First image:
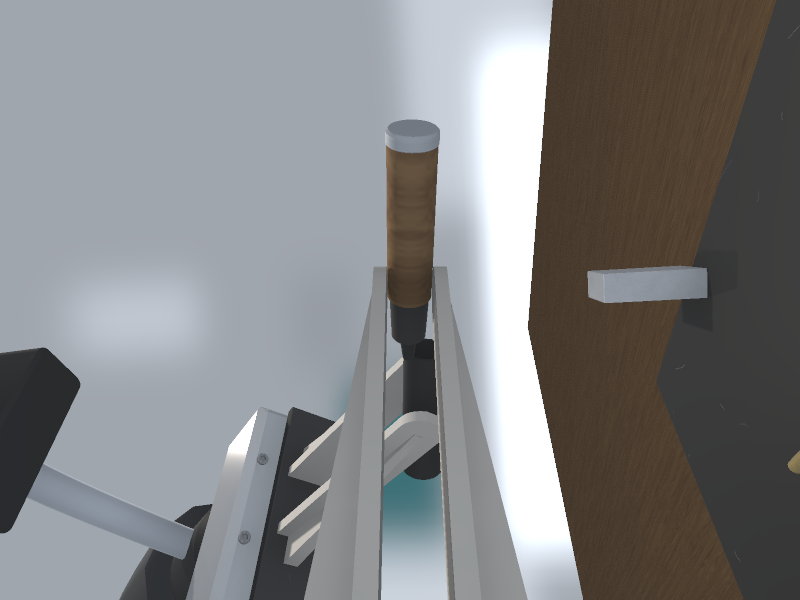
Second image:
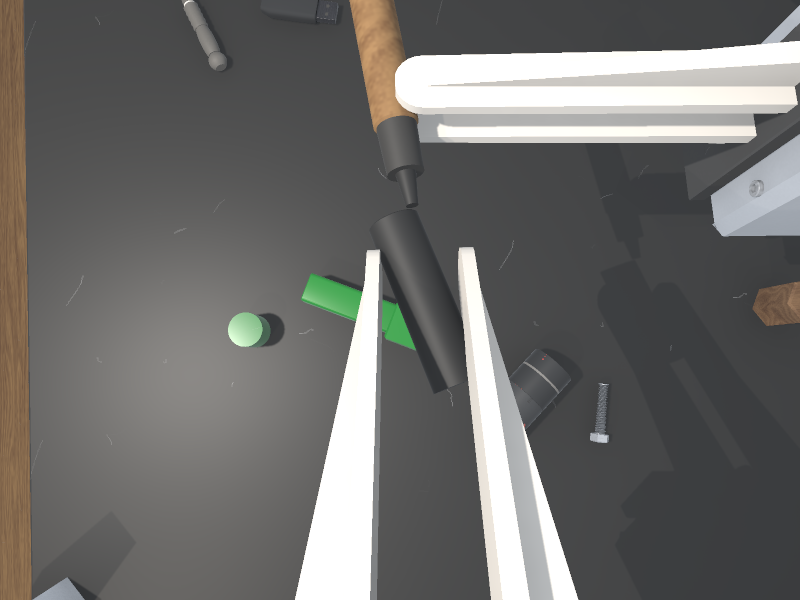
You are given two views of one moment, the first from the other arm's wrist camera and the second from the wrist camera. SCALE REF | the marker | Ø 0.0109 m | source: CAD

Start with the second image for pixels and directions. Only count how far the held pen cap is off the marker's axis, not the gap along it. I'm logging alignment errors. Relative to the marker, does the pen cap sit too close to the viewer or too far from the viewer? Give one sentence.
It sits too far from the viewer.
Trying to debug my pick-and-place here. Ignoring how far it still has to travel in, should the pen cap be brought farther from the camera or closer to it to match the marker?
Closer
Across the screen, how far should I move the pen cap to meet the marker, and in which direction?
5.6 mm to the right
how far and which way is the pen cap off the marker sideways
5.6 mm left
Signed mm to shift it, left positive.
-5.6 mm
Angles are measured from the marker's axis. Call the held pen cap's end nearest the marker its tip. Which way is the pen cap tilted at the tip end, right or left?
Left
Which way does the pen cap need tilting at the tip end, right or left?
Right
